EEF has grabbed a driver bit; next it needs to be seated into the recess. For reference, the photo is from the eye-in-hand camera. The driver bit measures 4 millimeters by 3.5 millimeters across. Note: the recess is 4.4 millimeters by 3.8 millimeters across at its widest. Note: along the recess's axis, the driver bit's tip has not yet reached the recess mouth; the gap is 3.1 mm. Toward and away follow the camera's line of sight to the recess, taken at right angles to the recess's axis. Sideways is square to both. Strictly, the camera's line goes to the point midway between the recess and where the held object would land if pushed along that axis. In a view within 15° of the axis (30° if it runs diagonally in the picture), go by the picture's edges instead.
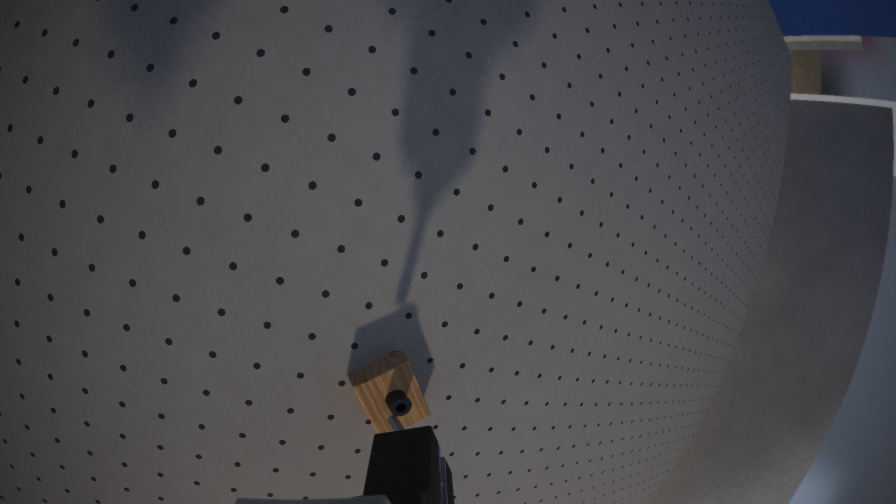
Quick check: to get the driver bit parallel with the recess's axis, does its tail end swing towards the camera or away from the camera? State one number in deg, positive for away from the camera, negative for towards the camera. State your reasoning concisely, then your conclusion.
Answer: Tip at (392, 419)
10 mm back along its center line: (401, 434)
If it were straight, that would be at (402, 436)
The difference has a component of 2.3 px towards the camera
At about 2.18 px/mm, that's 2.3 / 2.18 = 1.1 mm
Its tail end leans asin(1.1 / 10) = 6° that way, so its tip points away from the camera
Answer: 6
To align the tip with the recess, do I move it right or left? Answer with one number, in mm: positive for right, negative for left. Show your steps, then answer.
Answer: Tip at (392, 419), recess at (401, 407)
Gap along the axis ≈ 3.1 mm
Pushed straight in, it lands at (389, 413)
Its miss has a component of 13.5 px left
Scale that way ≈ 2.82 px/mm
Offset = 13.5 / 2.82 = 4.8 mm
Answer: 4.8
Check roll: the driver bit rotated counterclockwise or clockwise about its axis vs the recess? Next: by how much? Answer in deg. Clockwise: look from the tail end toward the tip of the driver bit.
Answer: Can't tell exactly from this view: somewhere between 13° clockwise and 15° counterclockwise. I'd look again from closer, or from another side.
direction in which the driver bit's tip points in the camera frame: [-0.43, -0.11, 0.90]
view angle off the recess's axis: 41°
